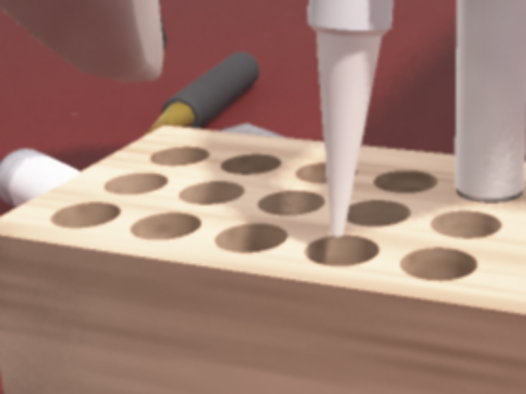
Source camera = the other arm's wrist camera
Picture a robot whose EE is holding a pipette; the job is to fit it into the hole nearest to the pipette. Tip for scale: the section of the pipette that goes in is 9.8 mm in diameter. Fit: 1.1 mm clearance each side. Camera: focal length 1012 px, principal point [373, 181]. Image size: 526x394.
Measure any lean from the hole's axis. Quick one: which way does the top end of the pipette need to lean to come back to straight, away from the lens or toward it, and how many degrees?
Toward the lens, 6°
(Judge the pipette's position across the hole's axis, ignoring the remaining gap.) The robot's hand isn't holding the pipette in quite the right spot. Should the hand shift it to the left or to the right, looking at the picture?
It should shift it to the right.
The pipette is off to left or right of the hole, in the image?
Left
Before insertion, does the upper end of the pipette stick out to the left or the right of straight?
right
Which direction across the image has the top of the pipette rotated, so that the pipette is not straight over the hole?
Right
